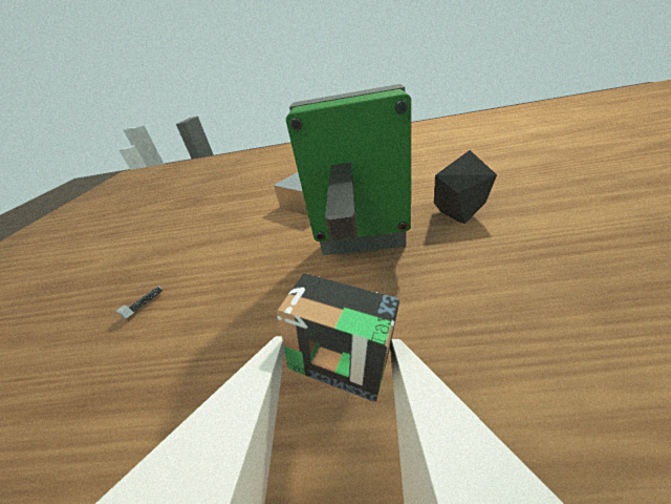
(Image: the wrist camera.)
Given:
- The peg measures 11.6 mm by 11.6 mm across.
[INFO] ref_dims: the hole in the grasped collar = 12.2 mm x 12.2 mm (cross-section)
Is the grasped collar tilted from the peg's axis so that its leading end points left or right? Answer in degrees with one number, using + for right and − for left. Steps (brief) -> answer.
Leading end at (347, 317)
10 mm back along its center line: (336, 342)
If it were straight, that would be at (347, 343)
The difference has a component of 11.3 px left
At about 3.33 px/mm, that's 11.3 / 3.33 = 3.4 mm
Its tail end leans asin(3.4 / 10) = 20° that way, so its leading end points right
Final answer: 20
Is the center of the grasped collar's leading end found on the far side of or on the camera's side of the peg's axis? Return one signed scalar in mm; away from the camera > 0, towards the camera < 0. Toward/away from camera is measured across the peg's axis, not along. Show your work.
Leading end at (347, 317), peg at (341, 228)
Gap along the axis ≈ 34.8 mm
Pushed straight on, it lands at (346, 254)
Its miss has a component of 26.2 px away from the camera
Scale that way ≈ 2.0 px/mm
Offset = 26.2 / 2.0 = 13.1 mm
Final answer: 13.1
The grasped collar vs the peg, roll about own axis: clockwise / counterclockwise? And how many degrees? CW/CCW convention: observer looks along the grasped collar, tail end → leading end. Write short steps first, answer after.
Across its leading end, its midline runs from (305, 304) to (393, 331)
Matched to the peg, that would run from (306, 309) to (393, 326)
So it's rolled about 9° clockwise
Final answer: 9° clockwise
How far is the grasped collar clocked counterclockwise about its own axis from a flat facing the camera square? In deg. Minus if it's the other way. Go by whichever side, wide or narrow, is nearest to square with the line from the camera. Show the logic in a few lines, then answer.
Across its leading end, its midline runs from (305, 304) to (393, 331)
Square to the camera, that would run from (305, 297) to (390, 337)
So it's rolled about 13° counterclockwise
Final answer: 13
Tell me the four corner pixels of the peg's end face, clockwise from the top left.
(328, 219), (351, 216), (354, 236), (332, 239)
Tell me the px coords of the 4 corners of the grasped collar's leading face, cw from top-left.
(302, 271), (400, 298), (387, 358), (308, 331)
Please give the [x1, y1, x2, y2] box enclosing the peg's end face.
[328, 216, 354, 239]
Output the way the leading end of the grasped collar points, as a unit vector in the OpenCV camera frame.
[0.36, -0.58, 0.73]
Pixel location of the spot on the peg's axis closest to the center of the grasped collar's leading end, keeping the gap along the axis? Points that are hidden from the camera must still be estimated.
(341, 288)
